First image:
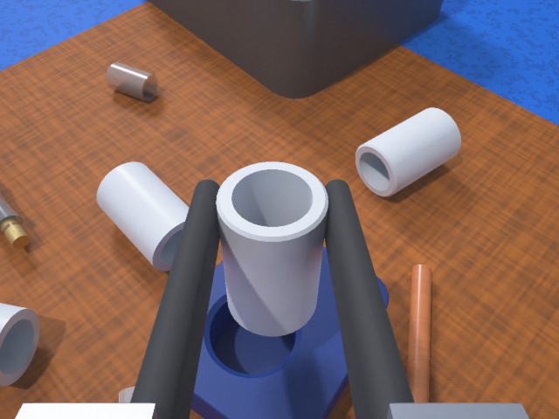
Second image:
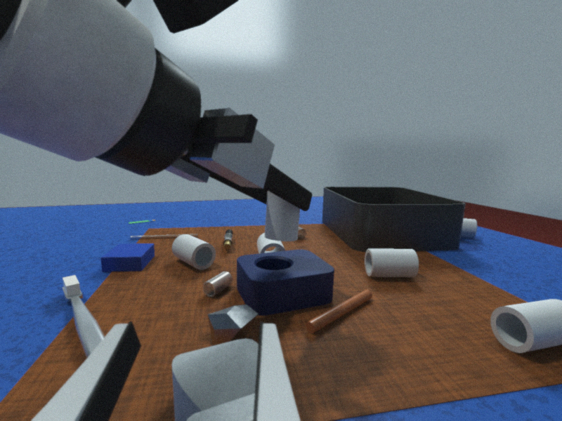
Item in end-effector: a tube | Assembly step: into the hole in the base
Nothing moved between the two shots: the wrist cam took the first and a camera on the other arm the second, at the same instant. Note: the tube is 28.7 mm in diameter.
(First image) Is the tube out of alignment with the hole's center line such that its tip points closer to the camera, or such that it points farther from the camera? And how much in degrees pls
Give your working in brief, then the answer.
If it were straight, the tube would be seen about 28° from end-on
It's seen about 34° from end-on
Its rear end leans 34 - 28 = 6° farther from the camera, so its tip points closer to the camera
=> closer, 6°

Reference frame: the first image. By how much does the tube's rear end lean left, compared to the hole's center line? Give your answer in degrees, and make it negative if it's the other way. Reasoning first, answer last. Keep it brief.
Tip at (272, 296)
30 mm back along its center line: (272, 235)
If it were straight, that would be at (273, 244)
The difference has a component of 0.5 px left
At about 3.64 px/mm, that's 0.5 / 3.64 = 0.1 mm
Its rear end leans asin(0.1 / 30) = 0° that way
=> 0
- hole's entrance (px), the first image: (252, 329)
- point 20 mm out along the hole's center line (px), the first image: (251, 303)
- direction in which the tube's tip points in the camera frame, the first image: [0.00, 0.69, 0.73]
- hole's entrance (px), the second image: (273, 262)
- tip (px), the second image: (281, 237)
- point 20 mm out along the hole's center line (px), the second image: (274, 240)
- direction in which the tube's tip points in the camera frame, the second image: [-0.07, 0.99, 0.11]
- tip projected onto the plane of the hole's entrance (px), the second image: (280, 264)
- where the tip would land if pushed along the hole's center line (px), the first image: (271, 327)
